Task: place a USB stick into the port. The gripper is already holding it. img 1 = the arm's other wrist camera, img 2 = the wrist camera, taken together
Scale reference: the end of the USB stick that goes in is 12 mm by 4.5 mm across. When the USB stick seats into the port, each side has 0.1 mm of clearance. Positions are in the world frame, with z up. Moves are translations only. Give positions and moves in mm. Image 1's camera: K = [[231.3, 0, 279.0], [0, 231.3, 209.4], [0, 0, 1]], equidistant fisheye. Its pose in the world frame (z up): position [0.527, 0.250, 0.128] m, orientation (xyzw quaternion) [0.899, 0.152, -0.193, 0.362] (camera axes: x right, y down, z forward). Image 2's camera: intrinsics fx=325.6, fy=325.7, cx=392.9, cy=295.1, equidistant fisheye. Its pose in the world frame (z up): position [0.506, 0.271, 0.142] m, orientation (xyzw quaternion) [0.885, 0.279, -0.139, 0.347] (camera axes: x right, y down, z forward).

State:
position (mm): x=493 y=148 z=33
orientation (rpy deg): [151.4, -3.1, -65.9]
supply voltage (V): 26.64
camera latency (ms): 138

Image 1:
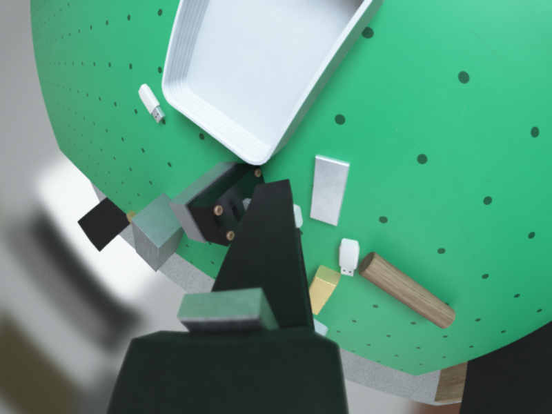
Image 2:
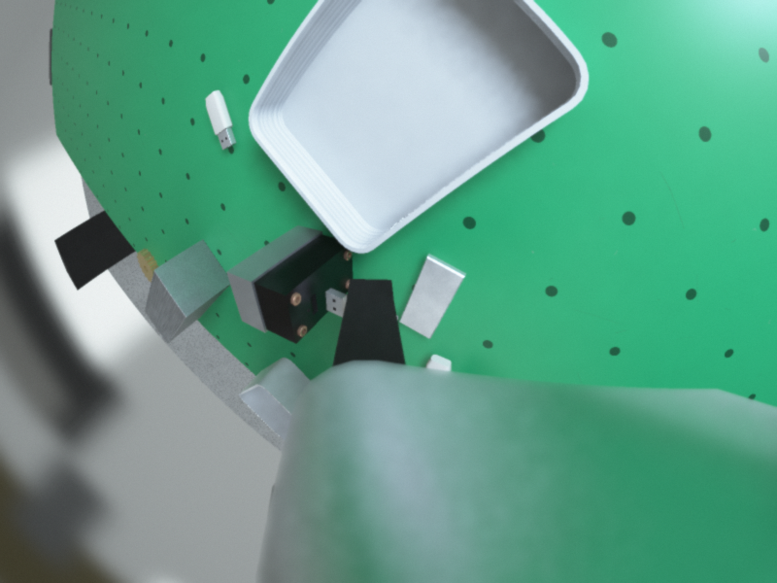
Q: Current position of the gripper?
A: x=493 y=148 z=33
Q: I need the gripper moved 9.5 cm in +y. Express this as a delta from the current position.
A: x=0 y=95 z=0
